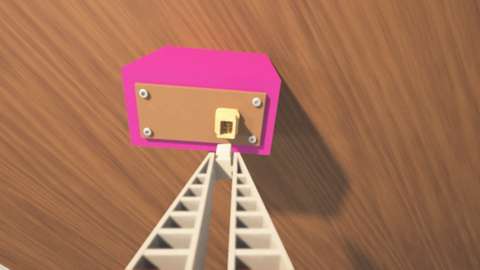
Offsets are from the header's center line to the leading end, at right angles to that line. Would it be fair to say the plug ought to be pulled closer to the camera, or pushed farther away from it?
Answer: pulled
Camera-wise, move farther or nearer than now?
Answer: Nearer
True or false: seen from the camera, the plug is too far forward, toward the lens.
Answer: False
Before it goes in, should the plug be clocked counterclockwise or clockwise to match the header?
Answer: clockwise
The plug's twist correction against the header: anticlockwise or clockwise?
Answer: The twist correction is clockwise.
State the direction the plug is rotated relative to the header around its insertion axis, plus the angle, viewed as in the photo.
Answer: counterclockwise, 8°
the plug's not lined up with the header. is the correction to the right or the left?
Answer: to the left
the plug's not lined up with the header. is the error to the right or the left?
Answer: to the right
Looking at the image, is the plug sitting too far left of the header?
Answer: No
